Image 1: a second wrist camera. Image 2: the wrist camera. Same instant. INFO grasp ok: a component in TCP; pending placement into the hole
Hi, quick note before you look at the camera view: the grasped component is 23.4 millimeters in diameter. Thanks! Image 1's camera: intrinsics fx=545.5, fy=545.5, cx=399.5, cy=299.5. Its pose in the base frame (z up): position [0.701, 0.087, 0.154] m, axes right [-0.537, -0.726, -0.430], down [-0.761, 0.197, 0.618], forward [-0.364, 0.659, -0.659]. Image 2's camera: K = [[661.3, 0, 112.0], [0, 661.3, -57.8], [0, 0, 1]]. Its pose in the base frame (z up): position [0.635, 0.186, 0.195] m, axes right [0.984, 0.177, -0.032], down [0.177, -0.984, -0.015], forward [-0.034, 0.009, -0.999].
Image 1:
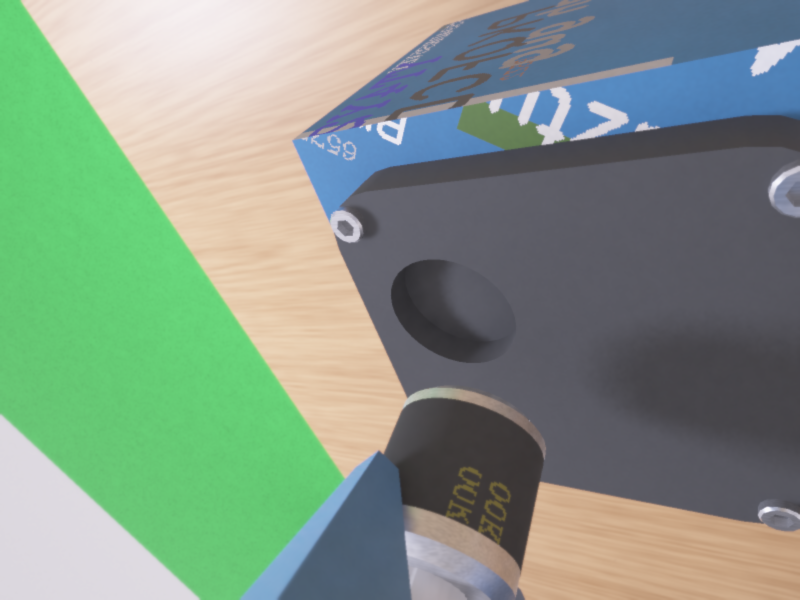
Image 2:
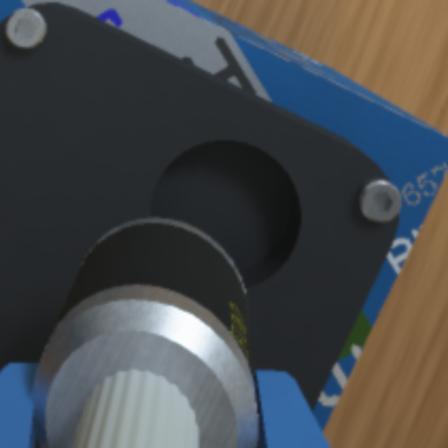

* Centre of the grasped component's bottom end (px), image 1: [474, 422]
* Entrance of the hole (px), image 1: [450, 314]
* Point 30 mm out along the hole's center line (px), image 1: [376, 443]
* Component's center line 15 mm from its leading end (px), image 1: [447, 509]
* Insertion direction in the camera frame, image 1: [0.43, -0.62, 0.66]
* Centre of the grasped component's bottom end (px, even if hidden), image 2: [160, 297]
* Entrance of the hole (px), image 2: [225, 215]
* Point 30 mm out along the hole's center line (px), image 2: [260, 316]
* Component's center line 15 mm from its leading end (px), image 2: [150, 363]
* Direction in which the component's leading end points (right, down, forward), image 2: [0.16, 0.02, 0.99]
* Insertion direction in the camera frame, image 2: [0.03, 0.02, 1.00]
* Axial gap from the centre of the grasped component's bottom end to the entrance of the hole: 17 mm
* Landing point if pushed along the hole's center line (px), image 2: [156, 242]
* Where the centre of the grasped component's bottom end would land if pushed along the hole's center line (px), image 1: [506, 350]
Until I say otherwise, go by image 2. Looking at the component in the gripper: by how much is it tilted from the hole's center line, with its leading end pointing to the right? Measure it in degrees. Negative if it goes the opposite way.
+7
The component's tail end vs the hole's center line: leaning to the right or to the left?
Left
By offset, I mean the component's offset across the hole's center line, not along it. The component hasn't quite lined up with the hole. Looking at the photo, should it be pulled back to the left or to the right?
It should be pulled back to the right.
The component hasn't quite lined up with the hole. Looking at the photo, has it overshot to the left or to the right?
It has overshot to the left.
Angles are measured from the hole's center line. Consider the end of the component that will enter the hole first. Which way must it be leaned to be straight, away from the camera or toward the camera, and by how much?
Toward the camera, 2°
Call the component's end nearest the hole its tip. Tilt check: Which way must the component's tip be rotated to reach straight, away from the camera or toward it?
The tip must be rotated 2° toward the camera.
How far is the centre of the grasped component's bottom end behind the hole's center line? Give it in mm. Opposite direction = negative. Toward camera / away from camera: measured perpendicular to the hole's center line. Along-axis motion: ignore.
+2
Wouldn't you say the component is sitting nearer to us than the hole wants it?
No
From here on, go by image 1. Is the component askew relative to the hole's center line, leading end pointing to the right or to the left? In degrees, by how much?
6° left
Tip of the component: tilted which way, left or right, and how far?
6° to the left
